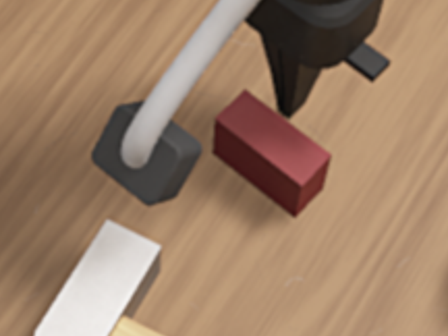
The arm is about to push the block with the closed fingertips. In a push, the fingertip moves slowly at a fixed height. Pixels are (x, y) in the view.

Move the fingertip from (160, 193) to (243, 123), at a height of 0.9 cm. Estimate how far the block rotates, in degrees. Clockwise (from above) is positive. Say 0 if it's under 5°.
45
